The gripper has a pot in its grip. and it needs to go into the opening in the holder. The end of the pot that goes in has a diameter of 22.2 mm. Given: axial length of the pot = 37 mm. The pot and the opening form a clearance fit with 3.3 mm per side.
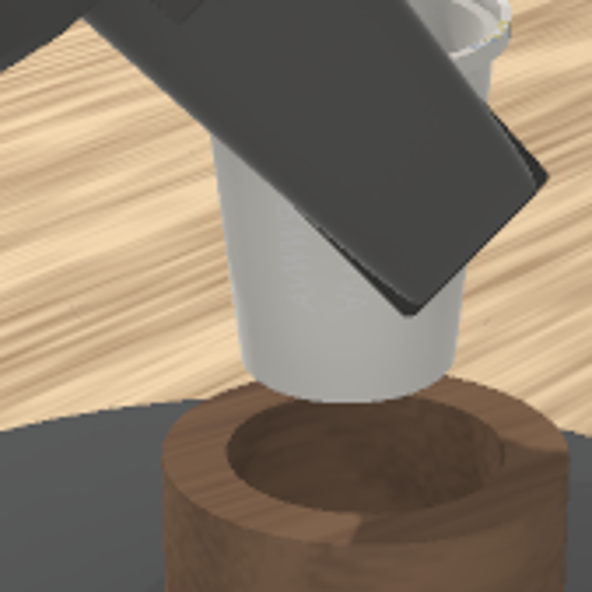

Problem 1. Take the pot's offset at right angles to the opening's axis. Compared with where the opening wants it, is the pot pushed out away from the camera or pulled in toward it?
Pushed out

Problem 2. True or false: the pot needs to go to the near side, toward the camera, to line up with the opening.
True

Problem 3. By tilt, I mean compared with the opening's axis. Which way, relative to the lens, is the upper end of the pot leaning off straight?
Toward the lens

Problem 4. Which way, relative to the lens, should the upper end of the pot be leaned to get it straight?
Away from the lens

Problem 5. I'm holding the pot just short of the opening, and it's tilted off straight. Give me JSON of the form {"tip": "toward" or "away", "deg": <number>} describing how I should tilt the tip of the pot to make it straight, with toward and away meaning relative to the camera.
{"tip": "toward", "deg": 4}

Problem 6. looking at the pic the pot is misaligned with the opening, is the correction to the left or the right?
to the right

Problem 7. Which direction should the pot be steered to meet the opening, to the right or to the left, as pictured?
It should be steered to the right.

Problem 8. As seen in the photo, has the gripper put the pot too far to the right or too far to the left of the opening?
It has put it too far to the left.
